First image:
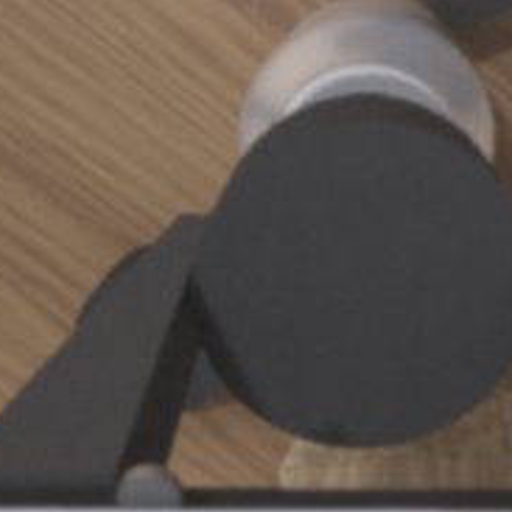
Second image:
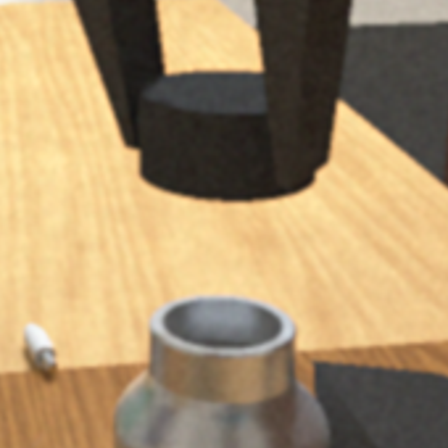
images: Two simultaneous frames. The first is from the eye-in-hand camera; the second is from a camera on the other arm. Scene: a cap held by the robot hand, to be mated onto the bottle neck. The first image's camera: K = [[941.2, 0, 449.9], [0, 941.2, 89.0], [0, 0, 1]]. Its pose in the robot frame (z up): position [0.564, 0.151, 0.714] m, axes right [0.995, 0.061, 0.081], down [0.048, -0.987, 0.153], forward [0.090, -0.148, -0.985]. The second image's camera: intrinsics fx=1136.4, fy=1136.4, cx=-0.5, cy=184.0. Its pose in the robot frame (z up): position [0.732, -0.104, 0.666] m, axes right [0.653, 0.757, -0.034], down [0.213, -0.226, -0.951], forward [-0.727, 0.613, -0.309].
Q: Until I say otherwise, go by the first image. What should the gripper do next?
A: It's lined up and straight, so slide it straight on.
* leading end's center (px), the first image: (364, 237)
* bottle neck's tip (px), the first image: (367, 171)
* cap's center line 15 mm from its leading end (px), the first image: (365, 272)
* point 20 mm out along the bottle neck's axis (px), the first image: (366, 200)
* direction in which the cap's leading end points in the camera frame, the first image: [-0.10, -0.16, 0.98]
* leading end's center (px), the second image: (225, 173)
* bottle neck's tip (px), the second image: (222, 322)
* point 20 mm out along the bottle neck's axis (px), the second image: (224, 249)
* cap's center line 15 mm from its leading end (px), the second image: (228, 114)
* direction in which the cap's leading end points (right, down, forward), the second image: [0.02, 0.95, 0.32]
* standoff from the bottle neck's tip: 39.9 mm
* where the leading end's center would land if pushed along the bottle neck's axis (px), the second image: (221, 322)
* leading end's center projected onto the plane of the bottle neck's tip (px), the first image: (366, 172)
